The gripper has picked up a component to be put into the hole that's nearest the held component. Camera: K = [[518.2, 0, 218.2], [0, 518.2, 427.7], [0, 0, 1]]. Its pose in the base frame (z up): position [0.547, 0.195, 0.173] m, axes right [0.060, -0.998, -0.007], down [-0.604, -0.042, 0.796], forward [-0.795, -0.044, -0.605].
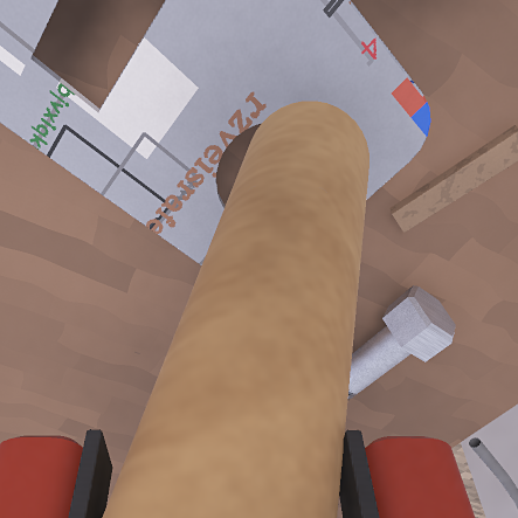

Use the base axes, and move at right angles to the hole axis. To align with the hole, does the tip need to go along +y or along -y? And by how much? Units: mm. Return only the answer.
6.7 mm +y
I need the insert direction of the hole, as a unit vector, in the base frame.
[0.00, 0.00, -1.00]
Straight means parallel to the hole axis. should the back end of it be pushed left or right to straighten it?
right
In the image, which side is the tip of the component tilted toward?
Right
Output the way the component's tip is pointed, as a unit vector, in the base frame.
[0.02, -0.21, -0.98]
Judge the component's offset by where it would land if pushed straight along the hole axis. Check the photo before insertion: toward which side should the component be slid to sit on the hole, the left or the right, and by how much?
The left, 9.2 mm
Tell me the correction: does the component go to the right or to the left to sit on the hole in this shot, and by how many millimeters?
To the left, 9.2 millimeters
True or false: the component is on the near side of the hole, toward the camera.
True
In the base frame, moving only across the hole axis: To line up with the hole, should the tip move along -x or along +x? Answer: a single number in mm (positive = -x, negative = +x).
9.4
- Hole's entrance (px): (271, 181)
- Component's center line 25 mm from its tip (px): (293, 223)
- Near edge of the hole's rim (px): (261, 123)
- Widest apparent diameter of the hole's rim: 115 px
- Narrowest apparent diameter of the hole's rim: 106 px
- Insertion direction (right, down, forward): [0.01, -0.80, 0.61]
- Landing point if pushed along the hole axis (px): (302, 147)
